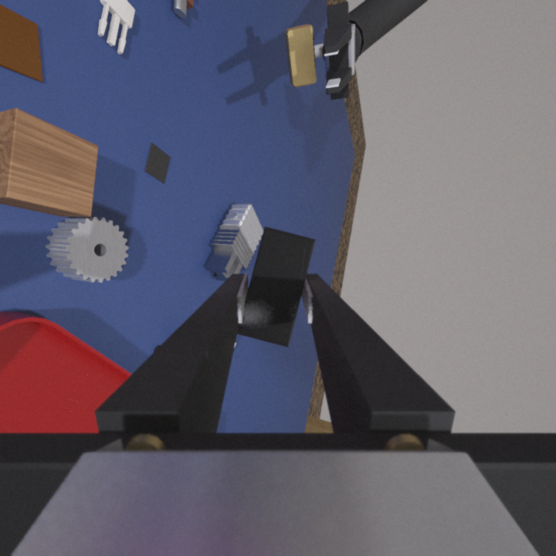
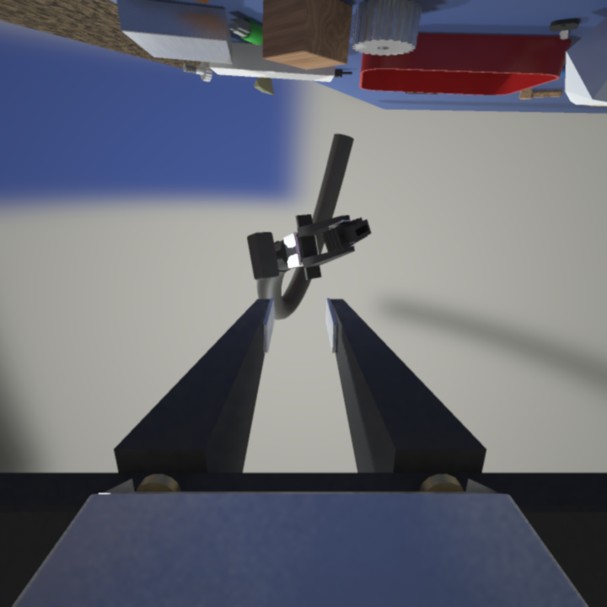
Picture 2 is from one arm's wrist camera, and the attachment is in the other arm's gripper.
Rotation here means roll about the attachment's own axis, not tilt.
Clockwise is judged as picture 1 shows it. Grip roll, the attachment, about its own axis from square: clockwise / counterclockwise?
Clockwise

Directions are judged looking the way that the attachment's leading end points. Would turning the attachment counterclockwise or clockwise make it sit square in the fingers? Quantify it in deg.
15 degrees counterclockwise

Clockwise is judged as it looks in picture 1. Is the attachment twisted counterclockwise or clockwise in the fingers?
Clockwise
